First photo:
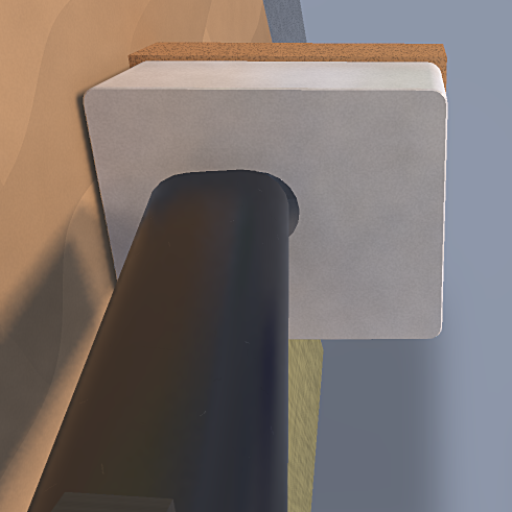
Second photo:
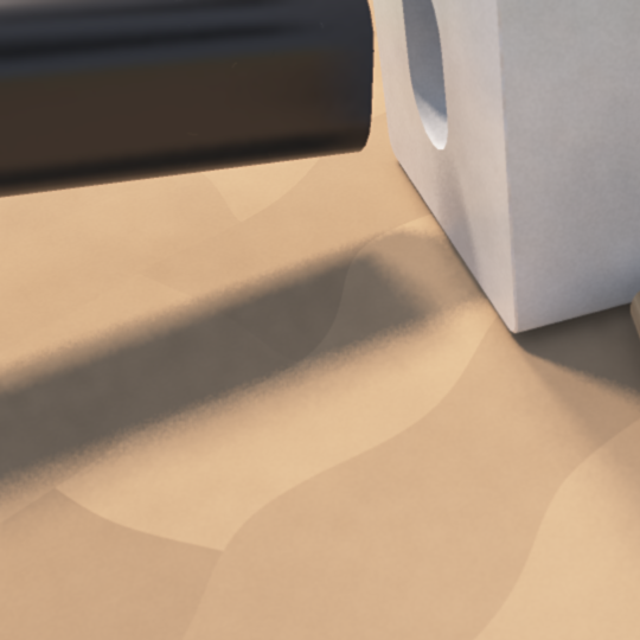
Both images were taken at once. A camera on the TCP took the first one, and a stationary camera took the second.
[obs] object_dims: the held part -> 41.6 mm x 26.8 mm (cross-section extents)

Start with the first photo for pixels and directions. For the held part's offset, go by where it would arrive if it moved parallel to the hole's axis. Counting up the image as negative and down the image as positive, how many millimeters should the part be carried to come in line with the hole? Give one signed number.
+6.6 mm

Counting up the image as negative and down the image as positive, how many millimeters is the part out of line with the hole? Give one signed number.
-6.6 mm

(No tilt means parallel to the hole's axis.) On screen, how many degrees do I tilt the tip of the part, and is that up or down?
6°, down

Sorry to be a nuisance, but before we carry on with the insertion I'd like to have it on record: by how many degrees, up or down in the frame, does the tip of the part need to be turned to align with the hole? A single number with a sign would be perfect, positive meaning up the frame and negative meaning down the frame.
-6°

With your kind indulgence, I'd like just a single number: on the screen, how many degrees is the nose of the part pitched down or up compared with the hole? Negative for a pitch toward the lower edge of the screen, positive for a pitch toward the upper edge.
+6°

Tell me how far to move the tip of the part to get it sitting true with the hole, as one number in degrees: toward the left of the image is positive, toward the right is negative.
-9°

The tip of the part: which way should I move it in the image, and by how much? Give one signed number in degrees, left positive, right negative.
-9°
